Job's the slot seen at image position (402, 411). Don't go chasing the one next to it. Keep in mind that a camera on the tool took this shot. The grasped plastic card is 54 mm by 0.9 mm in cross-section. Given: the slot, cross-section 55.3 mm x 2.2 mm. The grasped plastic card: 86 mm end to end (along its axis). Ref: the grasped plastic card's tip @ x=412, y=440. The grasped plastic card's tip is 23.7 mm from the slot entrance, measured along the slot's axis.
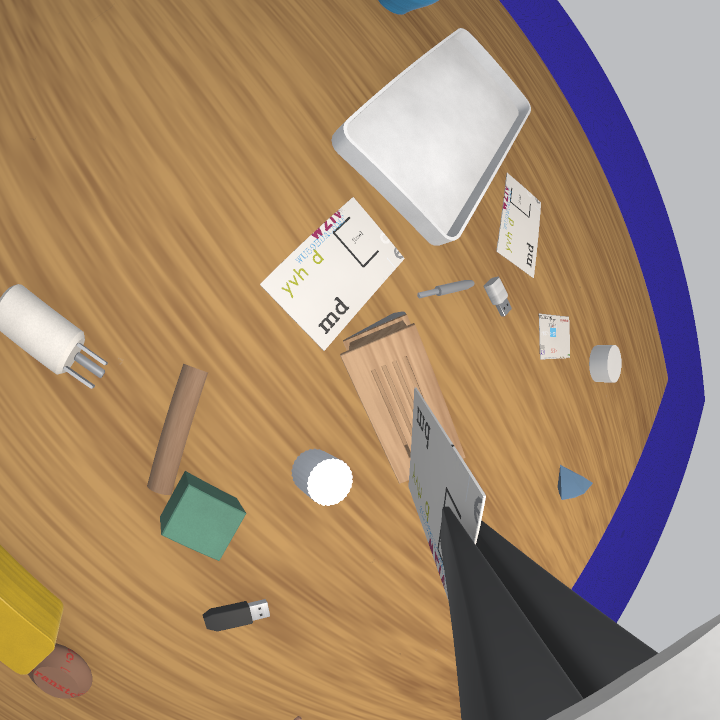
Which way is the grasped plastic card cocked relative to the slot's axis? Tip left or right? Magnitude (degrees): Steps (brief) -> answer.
Tip at x=412, y=440
50 mm back along its center line: x=439, y=500
If it were straight, that would be at x=428, y=499
The difference has a component of 10.4 px right
At about 2.72 px/mm, that's 10.4 / 2.72 = 3.8 mm
Its back end leans asin(3.8 / 50) = 4° that way, so its tip points left
Answer: left, 4°
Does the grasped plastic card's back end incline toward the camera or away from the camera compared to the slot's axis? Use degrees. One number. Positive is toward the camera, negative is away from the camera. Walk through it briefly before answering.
If it were straight, the grasped plastic card would be seen about 27° from end-on
It's seen about 30° from end-on
Its back end leans 30 - 27 = 3° away from the camera, so its tip points toward the camera
Answer: -3
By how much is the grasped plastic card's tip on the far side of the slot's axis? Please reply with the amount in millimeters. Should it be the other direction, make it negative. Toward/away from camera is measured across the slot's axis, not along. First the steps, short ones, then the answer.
Tip at x=412, y=440, slot at x=402, y=411
Gap along the axis ≈ 23.7 mm
Pushed straight in, it lands at x=406, y=420
Its miss has a component of 9.5 px away from the camera
Scale that way ≈ 1.71 px/mm
Offset = 9.5 / 1.71 = 5.6 mm
Answer: 5.6
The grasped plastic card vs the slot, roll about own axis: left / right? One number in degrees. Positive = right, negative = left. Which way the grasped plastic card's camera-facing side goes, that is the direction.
23
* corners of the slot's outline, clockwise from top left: x=381, y=367, x=385, y=365, x=422, y=452, x=418, y=453
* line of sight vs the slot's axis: 23°
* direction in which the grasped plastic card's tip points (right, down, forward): [-0.09, -0.27, 0.96]
